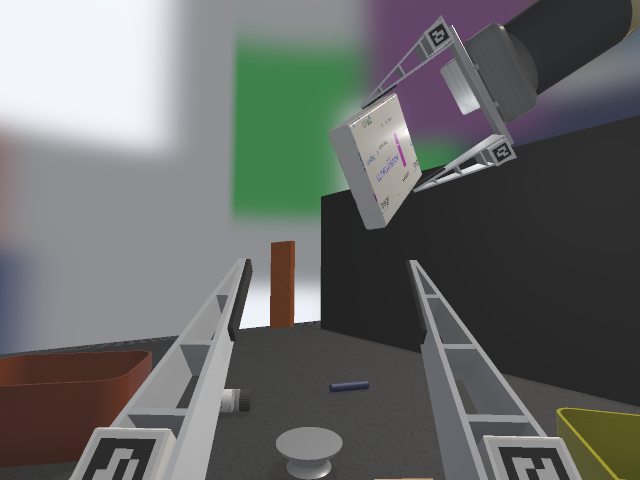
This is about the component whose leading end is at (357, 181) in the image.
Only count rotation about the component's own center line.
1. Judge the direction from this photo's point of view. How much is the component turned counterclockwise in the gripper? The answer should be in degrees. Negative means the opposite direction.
-13

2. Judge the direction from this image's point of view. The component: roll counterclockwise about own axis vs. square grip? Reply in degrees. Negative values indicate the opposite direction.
-13

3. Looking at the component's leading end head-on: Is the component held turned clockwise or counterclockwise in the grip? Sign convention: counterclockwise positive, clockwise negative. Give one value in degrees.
-13

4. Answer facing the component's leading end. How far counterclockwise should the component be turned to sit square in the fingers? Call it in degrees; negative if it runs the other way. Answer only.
13
